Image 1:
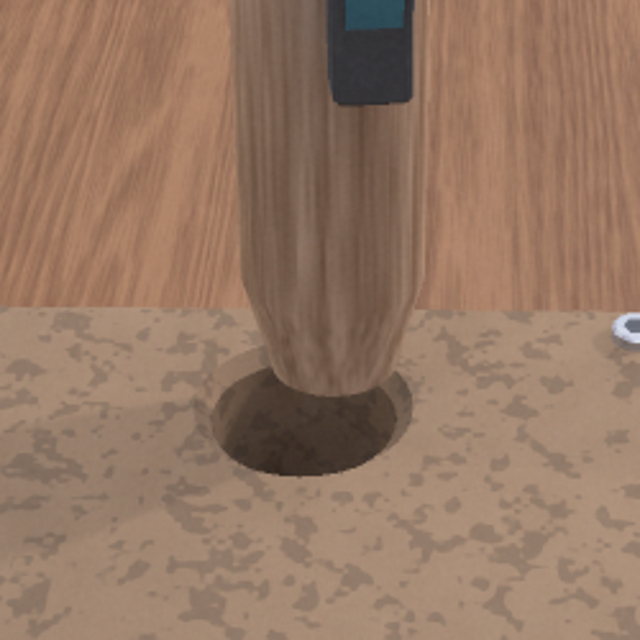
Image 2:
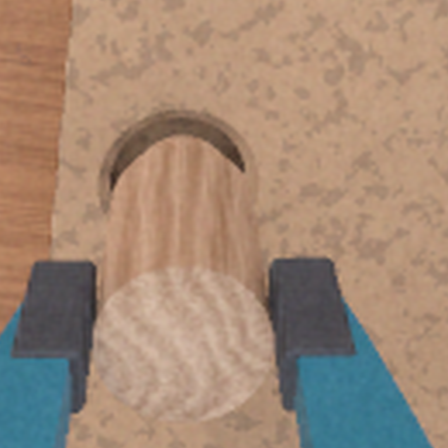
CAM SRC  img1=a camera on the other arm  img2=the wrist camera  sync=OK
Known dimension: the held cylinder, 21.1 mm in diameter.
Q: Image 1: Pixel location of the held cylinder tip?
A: (333, 361)
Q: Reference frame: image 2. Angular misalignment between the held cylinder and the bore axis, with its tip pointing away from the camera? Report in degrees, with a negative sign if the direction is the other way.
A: +1
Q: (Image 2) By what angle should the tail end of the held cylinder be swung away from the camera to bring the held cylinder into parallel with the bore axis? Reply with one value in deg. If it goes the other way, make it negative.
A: +1
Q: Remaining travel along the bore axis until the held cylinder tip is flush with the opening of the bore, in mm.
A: 6.3 mm
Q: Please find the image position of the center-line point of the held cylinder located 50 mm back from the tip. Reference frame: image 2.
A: (183, 338)
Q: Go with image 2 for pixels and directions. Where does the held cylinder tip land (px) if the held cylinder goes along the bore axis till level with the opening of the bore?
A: (179, 165)
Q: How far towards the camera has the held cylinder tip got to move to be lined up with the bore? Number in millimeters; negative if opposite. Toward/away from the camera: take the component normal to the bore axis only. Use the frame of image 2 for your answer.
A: -3.6
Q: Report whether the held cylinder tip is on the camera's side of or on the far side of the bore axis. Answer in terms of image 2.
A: camera's side
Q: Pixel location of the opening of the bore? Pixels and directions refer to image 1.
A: (303, 405)
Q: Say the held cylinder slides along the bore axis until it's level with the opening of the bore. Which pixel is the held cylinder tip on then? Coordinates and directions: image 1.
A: (334, 403)
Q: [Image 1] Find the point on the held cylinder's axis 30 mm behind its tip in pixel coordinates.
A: (330, 131)
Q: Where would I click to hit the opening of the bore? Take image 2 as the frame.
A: (179, 186)
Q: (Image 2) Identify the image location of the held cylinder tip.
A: (182, 179)
